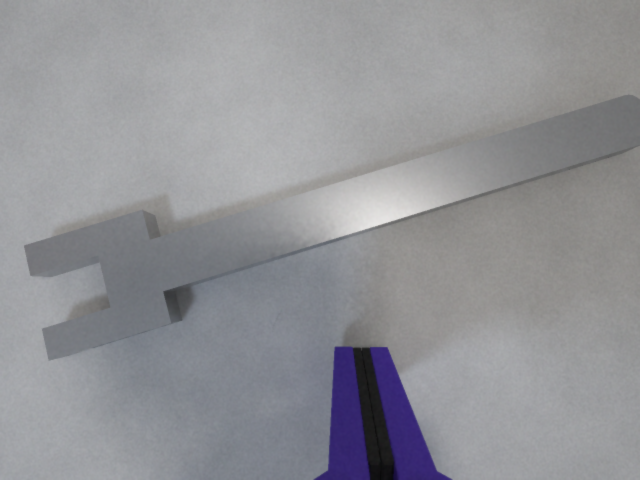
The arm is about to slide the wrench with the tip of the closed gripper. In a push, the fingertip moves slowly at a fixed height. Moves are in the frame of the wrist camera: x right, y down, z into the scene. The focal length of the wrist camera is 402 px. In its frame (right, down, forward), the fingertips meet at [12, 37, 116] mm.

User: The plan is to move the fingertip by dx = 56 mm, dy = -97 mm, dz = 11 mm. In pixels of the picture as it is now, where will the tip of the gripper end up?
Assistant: [535, 50]

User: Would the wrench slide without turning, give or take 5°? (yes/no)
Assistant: no

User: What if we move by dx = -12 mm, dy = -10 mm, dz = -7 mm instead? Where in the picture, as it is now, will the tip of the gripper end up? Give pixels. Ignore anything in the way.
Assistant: [317, 338]
